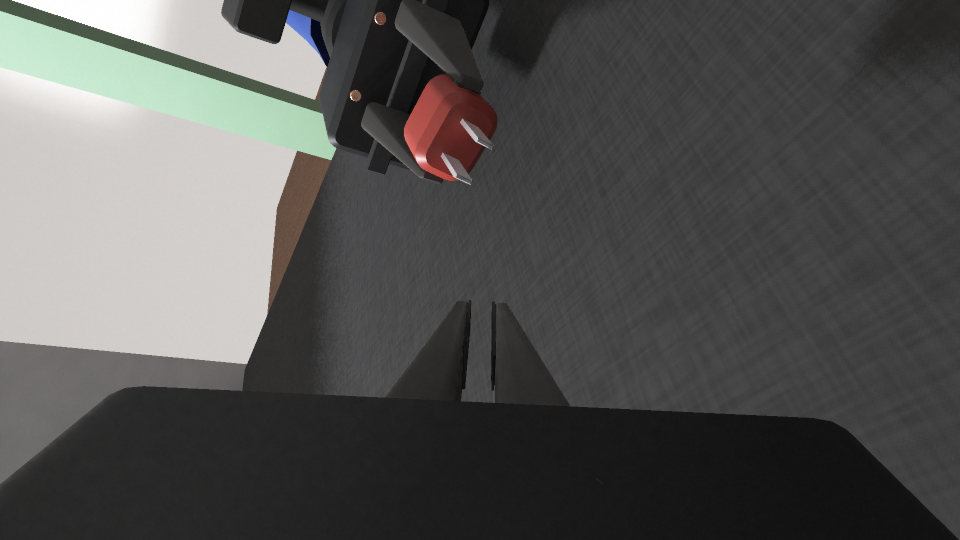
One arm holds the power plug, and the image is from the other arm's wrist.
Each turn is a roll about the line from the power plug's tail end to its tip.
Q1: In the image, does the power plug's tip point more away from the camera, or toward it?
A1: Toward
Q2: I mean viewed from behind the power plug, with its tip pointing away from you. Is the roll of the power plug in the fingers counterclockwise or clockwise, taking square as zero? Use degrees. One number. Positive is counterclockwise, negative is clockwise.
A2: +8
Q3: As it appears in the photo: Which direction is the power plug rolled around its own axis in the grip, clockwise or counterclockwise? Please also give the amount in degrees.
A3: Clockwise, 8°
